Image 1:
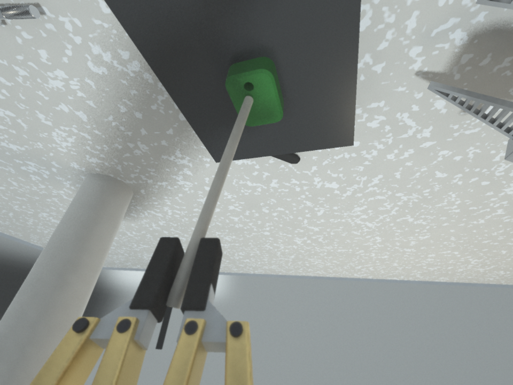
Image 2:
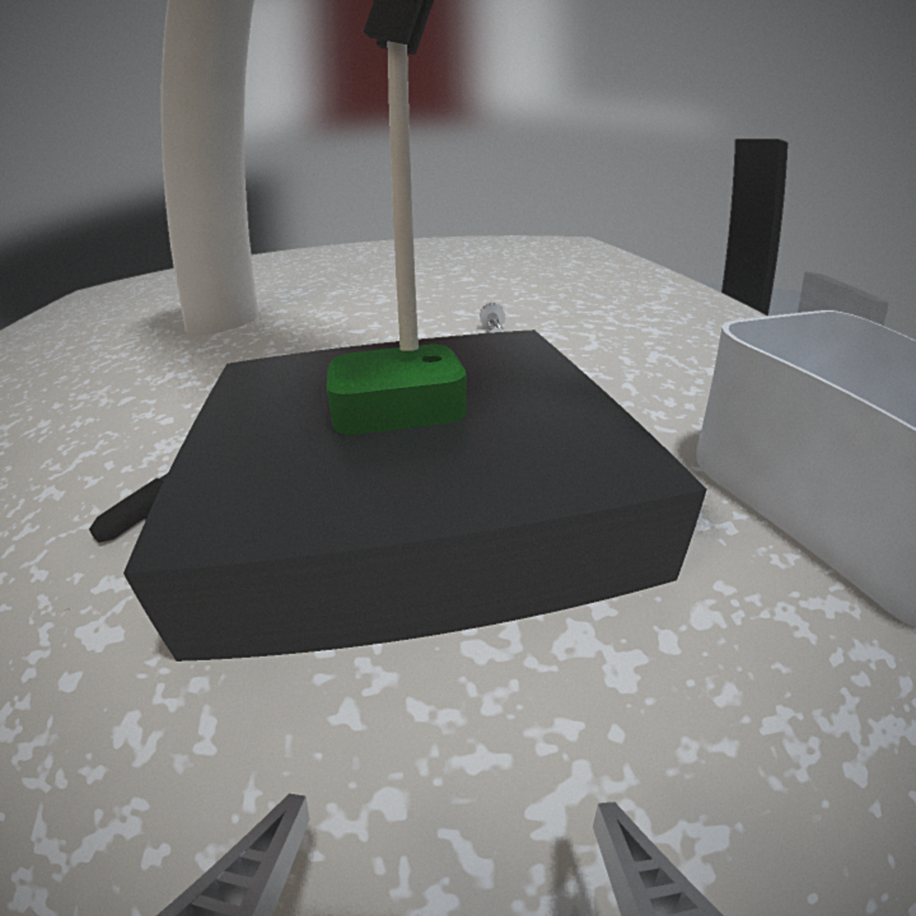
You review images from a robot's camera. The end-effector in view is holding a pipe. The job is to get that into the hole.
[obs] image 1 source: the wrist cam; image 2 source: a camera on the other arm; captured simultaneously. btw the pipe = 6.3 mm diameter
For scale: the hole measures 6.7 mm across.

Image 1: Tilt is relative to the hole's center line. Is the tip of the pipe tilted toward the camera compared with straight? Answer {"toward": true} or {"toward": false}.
{"toward": true}
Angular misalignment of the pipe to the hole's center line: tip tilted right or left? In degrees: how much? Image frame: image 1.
7 degrees right
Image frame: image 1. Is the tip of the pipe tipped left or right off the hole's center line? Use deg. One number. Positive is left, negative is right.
-7
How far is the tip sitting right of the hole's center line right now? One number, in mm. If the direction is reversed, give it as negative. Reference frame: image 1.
2
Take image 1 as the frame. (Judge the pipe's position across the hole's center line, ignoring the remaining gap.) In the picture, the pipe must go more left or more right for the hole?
More left
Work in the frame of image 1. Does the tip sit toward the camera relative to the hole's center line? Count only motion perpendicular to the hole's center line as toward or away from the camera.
no
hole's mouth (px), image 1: [248, 86]
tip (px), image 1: [249, 99]
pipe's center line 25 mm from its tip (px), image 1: [239, 125]
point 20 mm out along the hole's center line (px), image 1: [245, 106]
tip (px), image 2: [409, 348]
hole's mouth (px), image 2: [431, 358]
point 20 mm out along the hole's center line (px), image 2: [429, 300]
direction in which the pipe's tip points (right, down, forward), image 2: [0.03, 0.92, 0.40]
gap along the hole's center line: 4 mm
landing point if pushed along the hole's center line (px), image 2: [410, 358]
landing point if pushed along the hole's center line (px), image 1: [249, 96]
